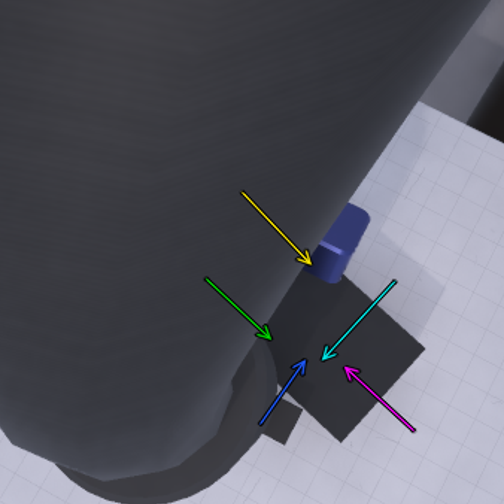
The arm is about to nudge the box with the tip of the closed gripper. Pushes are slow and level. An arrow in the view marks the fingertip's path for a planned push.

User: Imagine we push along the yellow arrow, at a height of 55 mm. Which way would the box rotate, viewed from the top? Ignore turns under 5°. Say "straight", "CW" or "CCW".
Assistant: CW
